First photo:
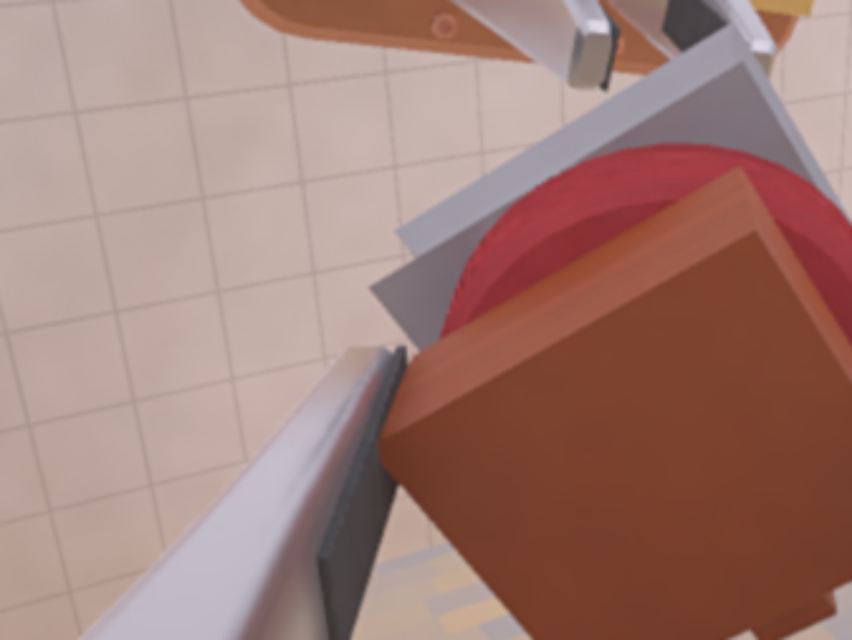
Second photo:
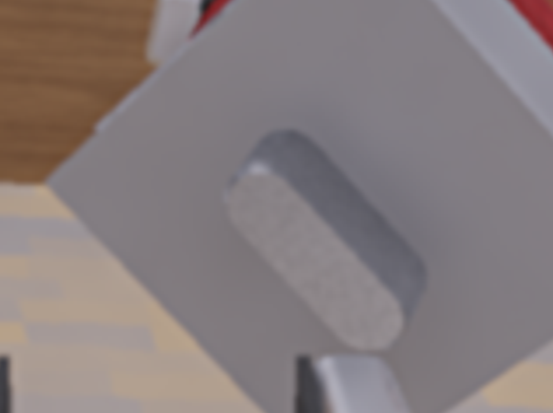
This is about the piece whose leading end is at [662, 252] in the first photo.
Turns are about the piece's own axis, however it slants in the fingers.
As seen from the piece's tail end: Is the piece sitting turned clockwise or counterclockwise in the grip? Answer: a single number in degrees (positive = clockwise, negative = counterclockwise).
-32
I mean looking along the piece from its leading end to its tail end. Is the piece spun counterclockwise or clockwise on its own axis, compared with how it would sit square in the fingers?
clockwise
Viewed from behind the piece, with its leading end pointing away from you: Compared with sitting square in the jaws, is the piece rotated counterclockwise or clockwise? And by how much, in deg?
counterclockwise, 32 degrees
